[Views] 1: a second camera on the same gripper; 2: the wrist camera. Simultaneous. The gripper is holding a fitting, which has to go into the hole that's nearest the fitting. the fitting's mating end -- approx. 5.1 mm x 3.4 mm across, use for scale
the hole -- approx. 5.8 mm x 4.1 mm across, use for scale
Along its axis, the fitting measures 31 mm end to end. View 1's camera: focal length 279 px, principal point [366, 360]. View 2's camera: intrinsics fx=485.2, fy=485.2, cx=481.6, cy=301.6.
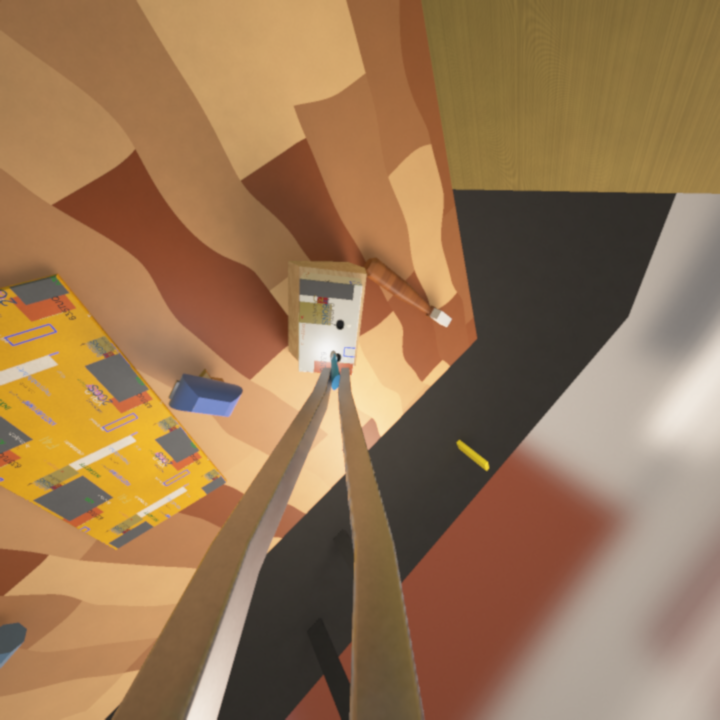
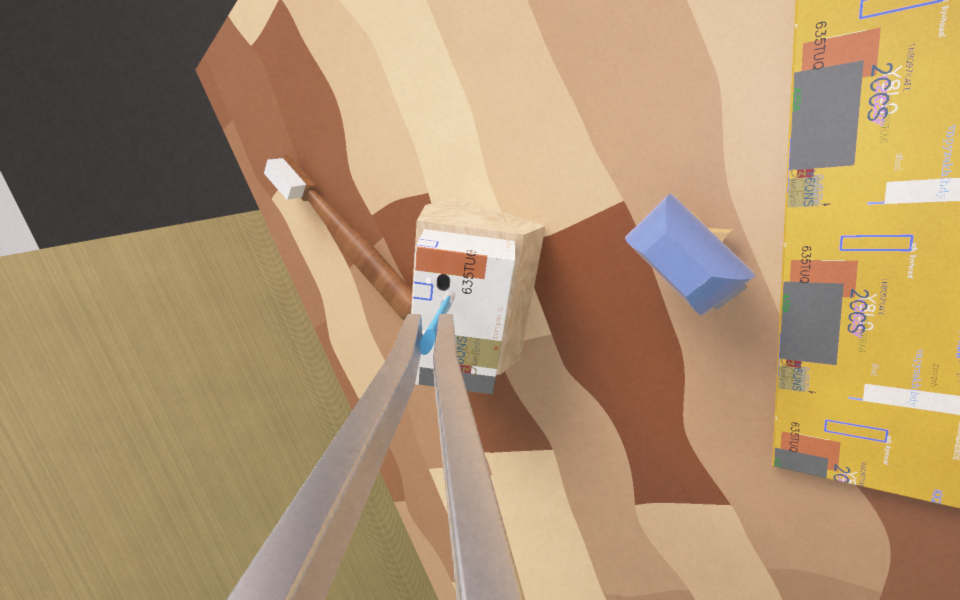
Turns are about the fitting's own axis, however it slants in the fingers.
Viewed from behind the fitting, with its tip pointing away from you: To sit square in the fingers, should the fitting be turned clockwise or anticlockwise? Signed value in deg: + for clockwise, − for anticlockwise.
-20

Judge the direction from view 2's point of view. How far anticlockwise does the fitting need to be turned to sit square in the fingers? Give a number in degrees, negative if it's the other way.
+20
